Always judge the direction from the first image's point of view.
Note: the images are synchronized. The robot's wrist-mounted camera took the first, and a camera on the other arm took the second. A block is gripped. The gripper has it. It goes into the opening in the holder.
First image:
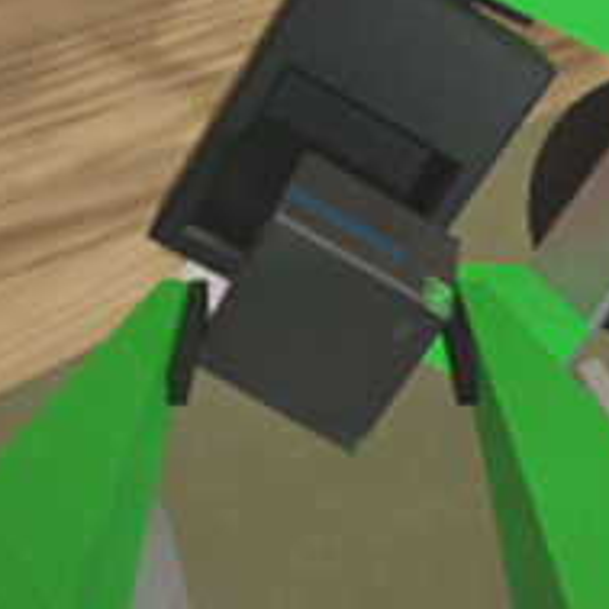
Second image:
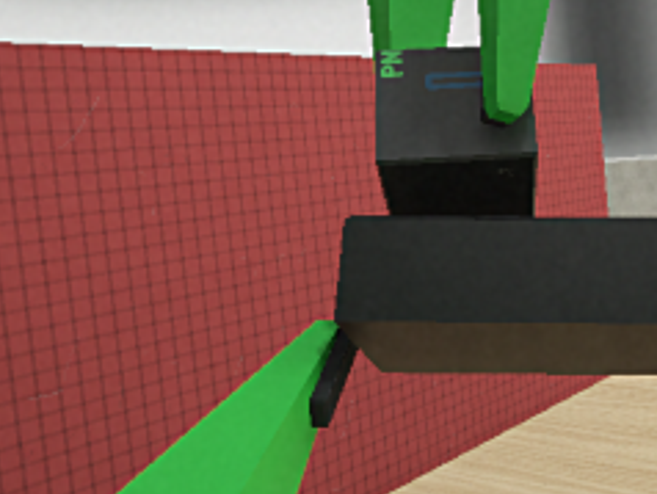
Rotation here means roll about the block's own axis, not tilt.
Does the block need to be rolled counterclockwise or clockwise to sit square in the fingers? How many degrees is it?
29° counterclockwise
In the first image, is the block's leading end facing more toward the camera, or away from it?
away
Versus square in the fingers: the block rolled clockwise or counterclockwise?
clockwise
